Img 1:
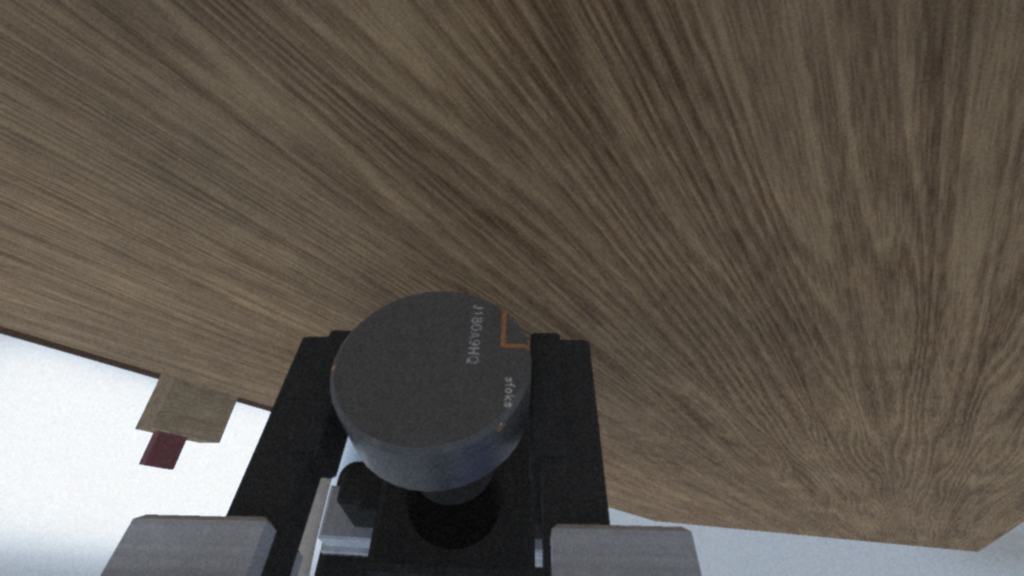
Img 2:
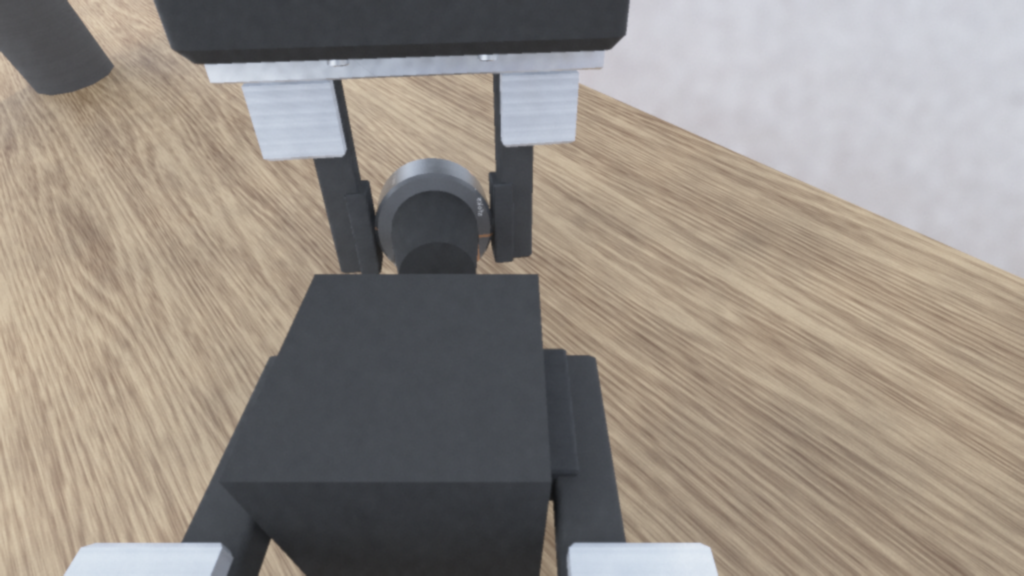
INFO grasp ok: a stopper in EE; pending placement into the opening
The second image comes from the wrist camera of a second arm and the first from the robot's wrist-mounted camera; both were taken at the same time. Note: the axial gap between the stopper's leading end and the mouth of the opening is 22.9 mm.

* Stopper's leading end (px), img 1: (453, 462)
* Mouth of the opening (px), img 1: (455, 495)
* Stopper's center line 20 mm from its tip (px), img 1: (445, 421)
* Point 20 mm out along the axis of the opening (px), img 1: (459, 477)
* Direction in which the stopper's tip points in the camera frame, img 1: [0.01, 0.71, 0.70]
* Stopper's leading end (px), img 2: (437, 276)
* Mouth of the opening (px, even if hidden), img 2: (432, 332)
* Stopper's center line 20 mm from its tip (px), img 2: (435, 241)
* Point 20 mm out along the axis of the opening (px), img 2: (442, 275)
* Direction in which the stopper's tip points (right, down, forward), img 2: [0.16, 0.55, -0.82]
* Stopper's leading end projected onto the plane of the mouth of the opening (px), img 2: (426, 340)
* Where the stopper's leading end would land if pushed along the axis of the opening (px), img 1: (450, 484)
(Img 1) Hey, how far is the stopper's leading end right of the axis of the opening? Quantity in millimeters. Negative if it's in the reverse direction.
-1.6
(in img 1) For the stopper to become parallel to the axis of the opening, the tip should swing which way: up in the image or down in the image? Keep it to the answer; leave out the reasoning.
Up
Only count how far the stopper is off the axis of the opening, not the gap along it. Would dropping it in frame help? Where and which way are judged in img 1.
Yes
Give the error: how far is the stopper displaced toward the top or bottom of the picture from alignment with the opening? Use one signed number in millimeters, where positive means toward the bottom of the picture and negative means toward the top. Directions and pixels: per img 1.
-2.9 mm
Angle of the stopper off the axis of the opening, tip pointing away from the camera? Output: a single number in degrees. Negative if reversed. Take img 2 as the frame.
-10.9
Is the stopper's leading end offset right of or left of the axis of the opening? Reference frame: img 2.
Left
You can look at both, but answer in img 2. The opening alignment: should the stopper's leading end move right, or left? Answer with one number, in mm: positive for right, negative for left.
+1.1
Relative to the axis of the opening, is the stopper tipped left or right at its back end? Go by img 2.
Left
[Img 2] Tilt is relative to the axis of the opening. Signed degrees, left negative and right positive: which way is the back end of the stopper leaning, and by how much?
-6.9°
